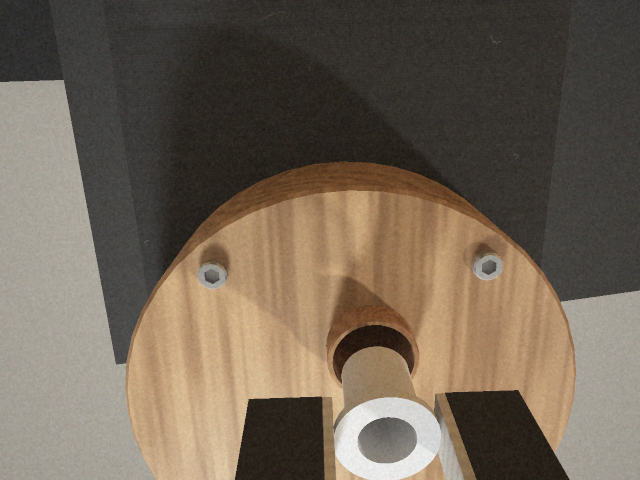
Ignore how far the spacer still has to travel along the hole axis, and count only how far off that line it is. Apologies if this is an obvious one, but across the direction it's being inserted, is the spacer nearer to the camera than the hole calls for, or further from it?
further
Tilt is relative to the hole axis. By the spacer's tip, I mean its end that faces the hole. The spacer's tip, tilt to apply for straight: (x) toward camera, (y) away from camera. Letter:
y
